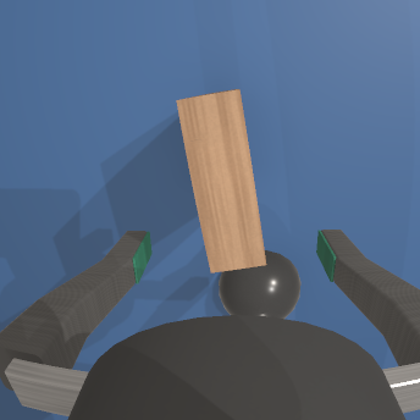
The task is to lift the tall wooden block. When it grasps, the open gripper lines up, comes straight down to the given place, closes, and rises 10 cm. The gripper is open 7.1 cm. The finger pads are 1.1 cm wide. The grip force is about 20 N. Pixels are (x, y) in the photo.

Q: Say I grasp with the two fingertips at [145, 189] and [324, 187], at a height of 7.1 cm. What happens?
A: It's held firmly, and lifts cleanly.
